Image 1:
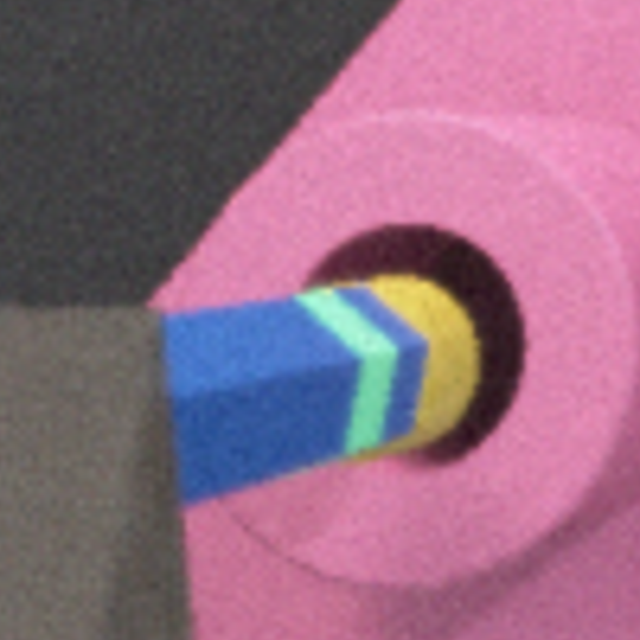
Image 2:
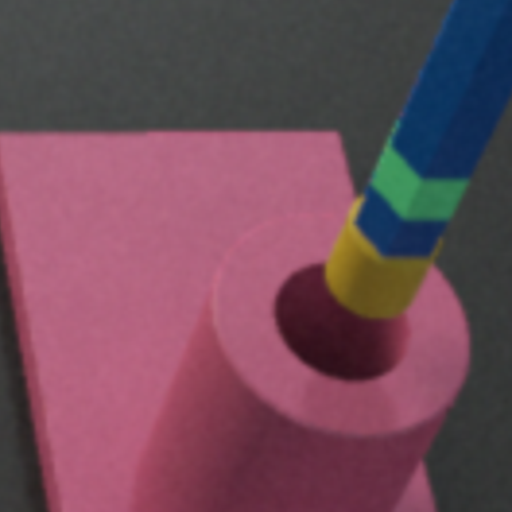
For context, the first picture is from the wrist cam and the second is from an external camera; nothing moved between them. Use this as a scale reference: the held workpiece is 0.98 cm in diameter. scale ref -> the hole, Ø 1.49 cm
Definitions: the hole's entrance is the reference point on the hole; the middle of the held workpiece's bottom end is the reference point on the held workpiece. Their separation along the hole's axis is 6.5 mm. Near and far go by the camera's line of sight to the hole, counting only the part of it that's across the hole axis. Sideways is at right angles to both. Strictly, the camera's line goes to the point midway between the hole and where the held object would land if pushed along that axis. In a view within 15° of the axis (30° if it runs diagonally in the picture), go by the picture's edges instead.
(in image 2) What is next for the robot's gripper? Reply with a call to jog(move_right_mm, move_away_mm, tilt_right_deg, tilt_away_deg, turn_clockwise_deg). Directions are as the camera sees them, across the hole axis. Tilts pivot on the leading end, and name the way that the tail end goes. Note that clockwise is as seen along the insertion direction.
jog(-0.8, -1.1, 0, 0, 0)
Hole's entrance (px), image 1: (403, 349)
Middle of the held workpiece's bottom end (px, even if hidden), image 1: (398, 362)
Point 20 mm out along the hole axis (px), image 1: (314, 368)
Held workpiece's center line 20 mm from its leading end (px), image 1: (304, 384)
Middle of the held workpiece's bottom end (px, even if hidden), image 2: (369, 283)
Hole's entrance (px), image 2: (342, 321)
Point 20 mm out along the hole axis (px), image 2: (392, 216)
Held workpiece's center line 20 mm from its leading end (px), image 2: (420, 176)
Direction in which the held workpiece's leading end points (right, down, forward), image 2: [-0.13, 0.66, 0.74]
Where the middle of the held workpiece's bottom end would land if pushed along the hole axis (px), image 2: (352, 317)
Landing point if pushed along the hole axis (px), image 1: (425, 356)
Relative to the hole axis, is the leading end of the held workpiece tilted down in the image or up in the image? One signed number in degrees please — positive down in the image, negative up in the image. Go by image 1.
0
